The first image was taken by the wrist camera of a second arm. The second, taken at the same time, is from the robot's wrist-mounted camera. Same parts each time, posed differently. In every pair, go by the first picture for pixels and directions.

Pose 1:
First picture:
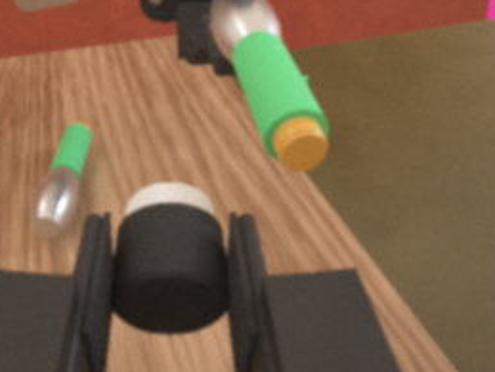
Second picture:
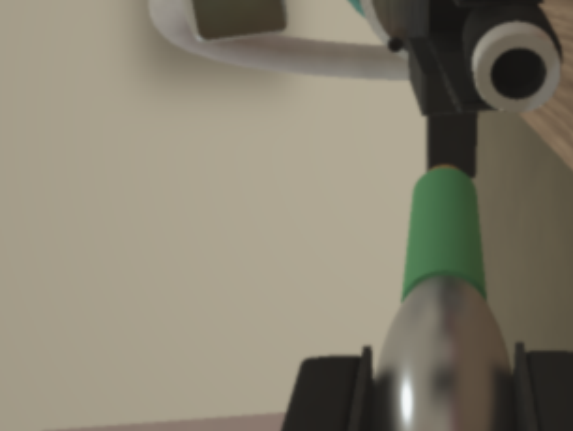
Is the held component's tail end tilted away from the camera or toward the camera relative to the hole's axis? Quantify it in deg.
Toward, 2°

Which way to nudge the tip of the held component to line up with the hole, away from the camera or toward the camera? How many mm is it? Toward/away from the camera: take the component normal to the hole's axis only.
Away, 9.9 mm
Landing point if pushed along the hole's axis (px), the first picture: (305, 156)
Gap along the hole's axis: 0.7 mm

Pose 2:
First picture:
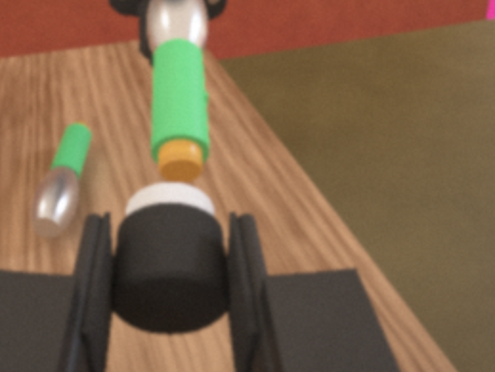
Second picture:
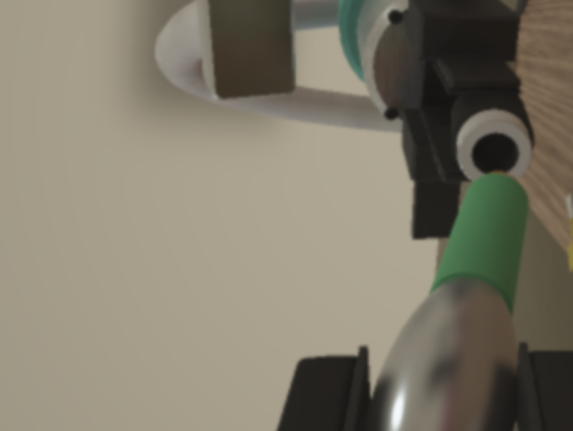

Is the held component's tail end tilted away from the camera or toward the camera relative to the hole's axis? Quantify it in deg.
Toward, 12°

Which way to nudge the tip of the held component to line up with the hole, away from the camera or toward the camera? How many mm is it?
Toward, 0.3 mm
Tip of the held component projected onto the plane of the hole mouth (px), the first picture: (181, 213)
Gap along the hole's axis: 13.3 mm

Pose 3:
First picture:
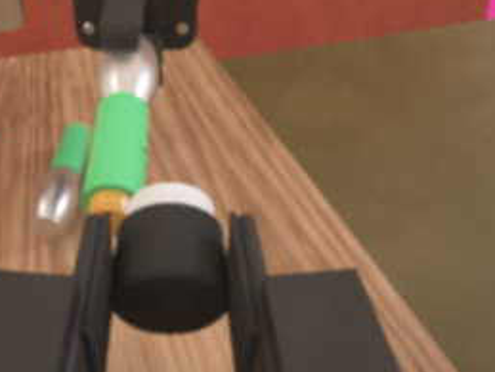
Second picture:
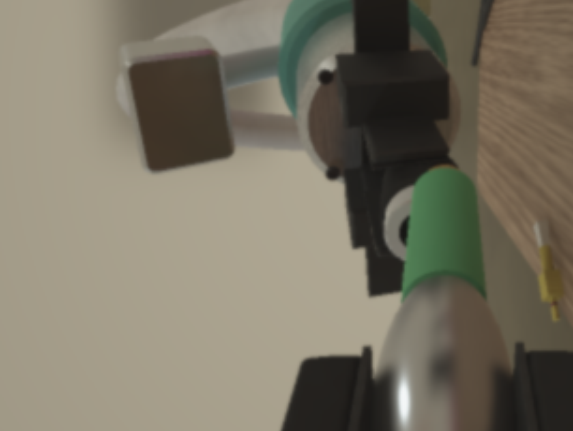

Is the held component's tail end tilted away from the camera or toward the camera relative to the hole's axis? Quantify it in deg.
Toward, 3°

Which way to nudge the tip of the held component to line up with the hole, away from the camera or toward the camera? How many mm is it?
Toward, 5.7 mm
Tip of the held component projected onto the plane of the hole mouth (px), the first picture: (109, 226)
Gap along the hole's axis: 0.9 mm
